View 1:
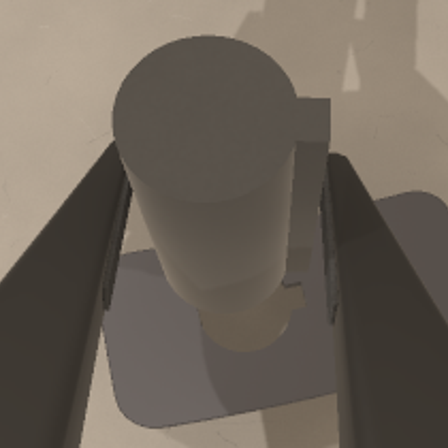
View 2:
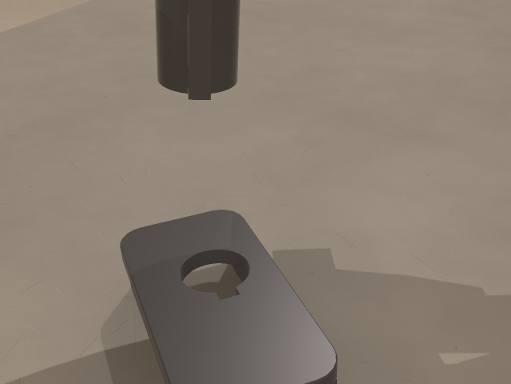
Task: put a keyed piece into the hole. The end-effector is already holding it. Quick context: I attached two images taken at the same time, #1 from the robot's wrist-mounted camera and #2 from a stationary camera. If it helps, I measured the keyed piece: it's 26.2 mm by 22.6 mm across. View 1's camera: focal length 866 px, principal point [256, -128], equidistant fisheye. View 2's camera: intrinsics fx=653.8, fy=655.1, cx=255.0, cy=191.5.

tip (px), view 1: [224, 253]
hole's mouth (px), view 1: [244, 306]
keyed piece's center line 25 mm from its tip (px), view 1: [218, 207]
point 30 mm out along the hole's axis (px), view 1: [237, 287]
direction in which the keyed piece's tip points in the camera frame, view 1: [0.01, 0.67, 0.74]
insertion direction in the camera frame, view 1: [0.03, 0.60, 0.80]
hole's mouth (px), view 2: [214, 269]
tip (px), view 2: [197, 78]
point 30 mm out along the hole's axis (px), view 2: [208, 192]
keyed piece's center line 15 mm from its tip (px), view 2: [197, 26]
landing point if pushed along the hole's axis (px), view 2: [214, 269]
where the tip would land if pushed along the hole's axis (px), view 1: [243, 307]
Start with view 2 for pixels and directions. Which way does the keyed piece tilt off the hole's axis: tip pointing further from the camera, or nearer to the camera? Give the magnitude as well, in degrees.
1.3 deg further
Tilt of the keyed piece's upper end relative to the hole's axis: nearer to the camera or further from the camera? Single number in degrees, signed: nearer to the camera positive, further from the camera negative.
1.3
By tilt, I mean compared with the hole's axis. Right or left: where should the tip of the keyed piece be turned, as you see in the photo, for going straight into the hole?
right
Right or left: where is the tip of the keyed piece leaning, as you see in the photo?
left
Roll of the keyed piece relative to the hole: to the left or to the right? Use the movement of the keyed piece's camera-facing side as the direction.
left
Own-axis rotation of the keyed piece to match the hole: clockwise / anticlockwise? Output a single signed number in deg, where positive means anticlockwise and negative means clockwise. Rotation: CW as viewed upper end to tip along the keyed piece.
15.0
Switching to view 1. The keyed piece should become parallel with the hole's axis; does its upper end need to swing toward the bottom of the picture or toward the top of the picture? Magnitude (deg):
4.9 deg down
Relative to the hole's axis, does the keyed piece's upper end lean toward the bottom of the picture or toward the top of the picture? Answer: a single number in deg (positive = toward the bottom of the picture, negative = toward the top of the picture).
-4.9
